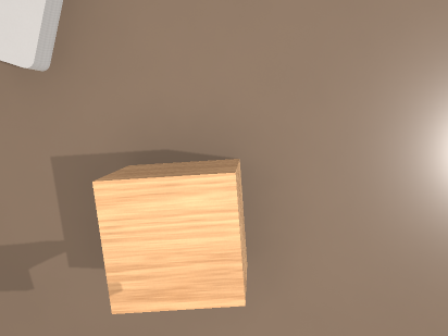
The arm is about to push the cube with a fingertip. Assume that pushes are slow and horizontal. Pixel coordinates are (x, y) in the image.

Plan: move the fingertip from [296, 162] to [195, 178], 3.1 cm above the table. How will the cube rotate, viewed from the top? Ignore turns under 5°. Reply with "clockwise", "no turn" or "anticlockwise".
anticlockwise

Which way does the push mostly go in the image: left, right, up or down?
left
